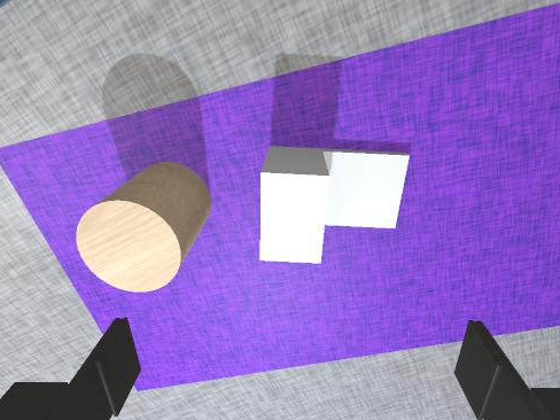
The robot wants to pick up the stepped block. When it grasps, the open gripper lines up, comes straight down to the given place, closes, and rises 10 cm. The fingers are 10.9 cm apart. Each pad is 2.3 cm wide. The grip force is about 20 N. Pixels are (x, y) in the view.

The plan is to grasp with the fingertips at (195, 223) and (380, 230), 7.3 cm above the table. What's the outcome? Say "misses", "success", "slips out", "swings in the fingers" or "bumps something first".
misses
